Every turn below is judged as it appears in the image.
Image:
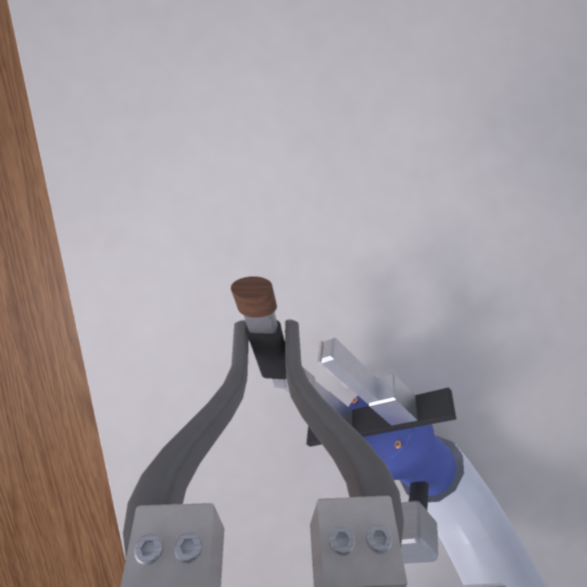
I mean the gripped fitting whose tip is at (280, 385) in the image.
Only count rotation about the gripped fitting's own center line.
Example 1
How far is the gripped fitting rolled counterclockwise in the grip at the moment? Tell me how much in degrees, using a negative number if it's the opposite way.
-10
